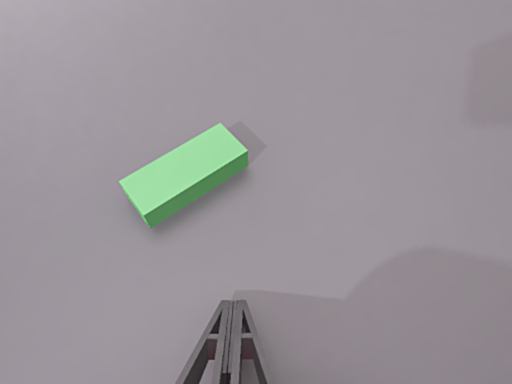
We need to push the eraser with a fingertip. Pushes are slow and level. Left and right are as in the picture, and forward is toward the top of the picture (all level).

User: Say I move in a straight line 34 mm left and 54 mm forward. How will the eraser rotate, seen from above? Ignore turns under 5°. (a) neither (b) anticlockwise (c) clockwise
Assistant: c
